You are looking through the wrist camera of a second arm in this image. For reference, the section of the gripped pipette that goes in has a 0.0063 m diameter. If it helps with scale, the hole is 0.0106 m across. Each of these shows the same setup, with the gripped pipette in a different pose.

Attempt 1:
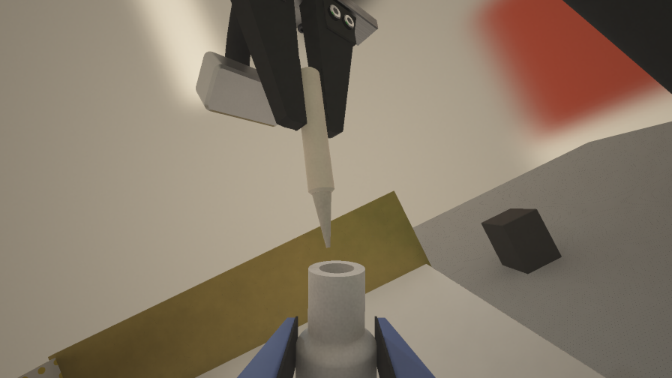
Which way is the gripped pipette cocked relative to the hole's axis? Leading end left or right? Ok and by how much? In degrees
right, 8°

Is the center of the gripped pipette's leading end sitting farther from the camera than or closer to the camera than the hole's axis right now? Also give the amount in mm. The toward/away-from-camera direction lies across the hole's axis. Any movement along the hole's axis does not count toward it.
farther, 1 mm

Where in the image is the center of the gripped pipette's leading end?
[328, 247]

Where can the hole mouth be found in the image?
[336, 267]

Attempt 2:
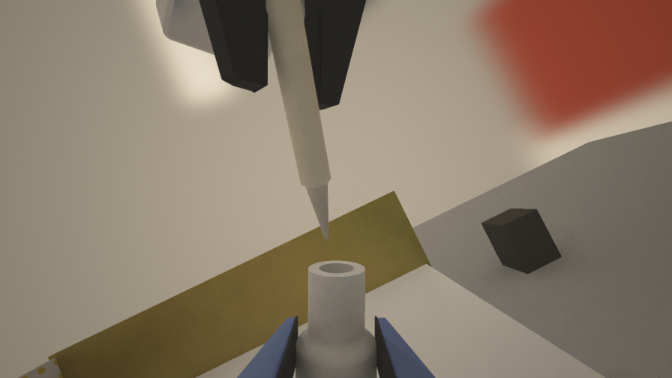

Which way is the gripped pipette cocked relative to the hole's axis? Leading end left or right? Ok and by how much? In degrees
right, 10°

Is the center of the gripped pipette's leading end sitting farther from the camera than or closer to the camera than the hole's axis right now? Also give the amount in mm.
closer, 1 mm

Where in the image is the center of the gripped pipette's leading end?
[326, 238]

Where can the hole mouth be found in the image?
[336, 267]

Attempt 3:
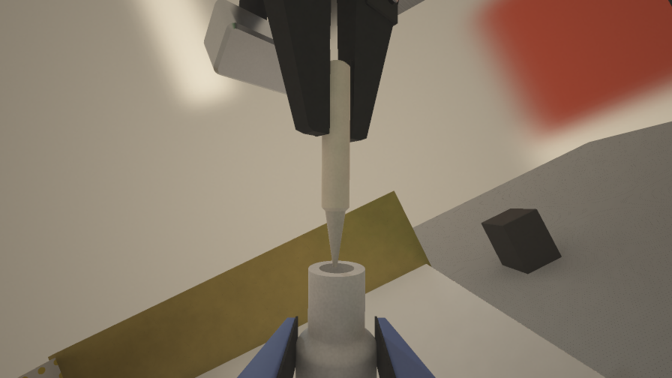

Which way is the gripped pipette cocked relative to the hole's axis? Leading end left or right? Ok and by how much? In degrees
0°

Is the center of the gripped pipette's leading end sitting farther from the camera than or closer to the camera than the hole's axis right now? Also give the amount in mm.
farther, 1 mm

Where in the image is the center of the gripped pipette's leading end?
[335, 266]

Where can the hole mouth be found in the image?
[336, 267]

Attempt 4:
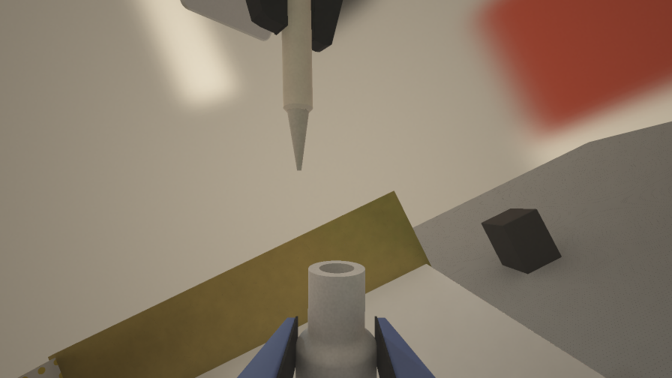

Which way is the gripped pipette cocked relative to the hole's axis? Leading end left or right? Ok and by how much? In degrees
right, 1°

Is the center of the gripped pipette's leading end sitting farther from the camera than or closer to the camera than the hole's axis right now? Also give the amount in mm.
closer, 3 mm

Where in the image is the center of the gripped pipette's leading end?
[299, 170]

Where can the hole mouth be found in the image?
[336, 267]

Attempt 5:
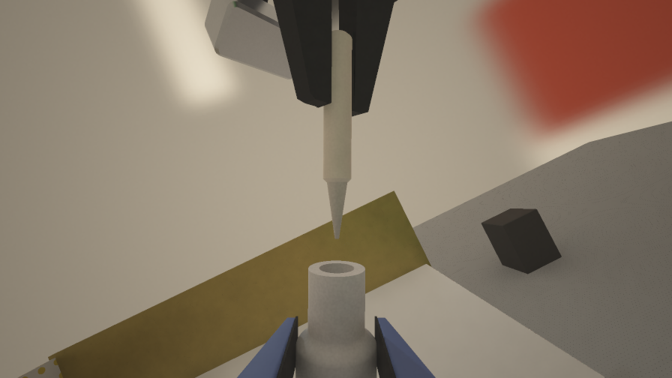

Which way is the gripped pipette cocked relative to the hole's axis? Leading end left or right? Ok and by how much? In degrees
0°

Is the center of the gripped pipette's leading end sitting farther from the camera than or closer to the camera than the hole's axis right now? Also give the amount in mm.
0 mm

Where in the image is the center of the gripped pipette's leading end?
[336, 238]

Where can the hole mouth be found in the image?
[336, 267]

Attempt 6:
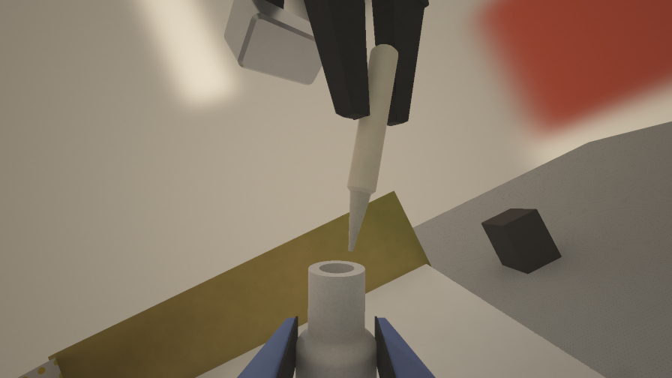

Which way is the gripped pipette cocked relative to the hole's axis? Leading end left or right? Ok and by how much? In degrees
left, 10°

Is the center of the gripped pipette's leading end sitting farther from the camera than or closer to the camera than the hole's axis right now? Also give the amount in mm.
closer, 4 mm

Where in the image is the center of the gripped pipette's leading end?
[350, 251]

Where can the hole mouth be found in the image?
[336, 267]
